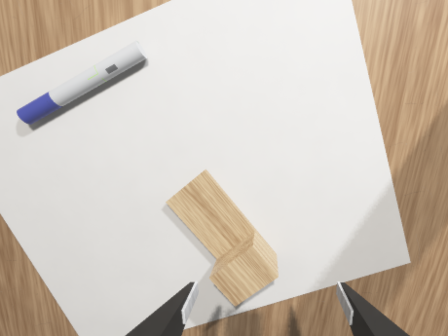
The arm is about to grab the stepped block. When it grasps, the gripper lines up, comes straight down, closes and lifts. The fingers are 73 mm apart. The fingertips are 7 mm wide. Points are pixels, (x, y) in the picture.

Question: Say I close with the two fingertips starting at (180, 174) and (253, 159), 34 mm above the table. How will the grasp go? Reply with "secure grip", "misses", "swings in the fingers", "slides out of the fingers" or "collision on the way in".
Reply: misses
